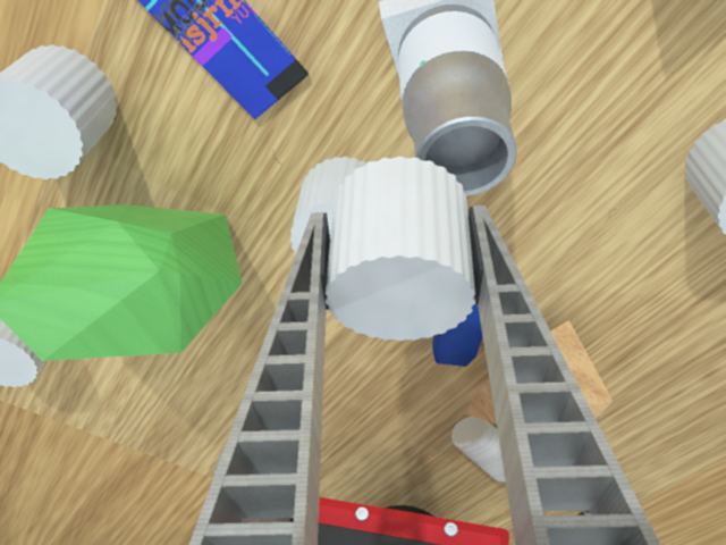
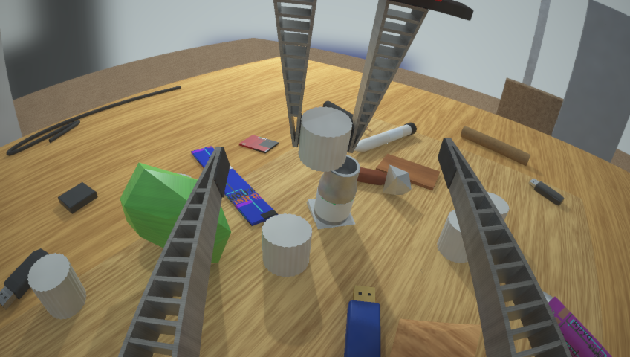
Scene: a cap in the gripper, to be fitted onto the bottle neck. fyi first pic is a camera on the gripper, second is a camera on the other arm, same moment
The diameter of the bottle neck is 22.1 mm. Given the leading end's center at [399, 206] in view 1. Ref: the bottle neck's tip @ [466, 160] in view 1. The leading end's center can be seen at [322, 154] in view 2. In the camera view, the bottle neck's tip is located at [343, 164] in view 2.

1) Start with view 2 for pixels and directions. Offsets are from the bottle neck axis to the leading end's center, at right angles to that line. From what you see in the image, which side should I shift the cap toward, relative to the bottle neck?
The right
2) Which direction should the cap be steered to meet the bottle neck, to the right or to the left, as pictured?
It should be steered to the right.
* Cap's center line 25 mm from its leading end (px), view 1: [399, 302]
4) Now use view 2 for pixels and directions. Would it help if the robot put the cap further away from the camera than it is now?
Yes
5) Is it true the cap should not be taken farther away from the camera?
No
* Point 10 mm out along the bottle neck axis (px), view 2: [346, 152]
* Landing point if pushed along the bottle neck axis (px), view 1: [398, 178]
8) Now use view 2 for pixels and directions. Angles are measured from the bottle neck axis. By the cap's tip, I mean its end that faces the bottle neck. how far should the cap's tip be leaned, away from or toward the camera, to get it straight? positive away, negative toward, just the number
-3°
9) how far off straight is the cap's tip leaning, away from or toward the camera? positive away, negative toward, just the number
+3°
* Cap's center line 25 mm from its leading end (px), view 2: [326, 121]
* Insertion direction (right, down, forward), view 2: [-0.13, 0.73, 0.67]
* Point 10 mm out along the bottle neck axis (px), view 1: [471, 191]
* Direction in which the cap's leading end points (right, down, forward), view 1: [0.04, -0.80, 0.60]
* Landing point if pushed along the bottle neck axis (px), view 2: [319, 166]
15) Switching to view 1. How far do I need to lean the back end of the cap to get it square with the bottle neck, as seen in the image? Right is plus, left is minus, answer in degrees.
3°
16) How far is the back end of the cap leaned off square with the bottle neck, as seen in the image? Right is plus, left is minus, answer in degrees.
-3°
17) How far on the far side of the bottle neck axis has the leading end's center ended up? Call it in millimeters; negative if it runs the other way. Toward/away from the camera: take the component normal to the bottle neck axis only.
2
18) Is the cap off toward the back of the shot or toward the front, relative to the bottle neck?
Toward the back
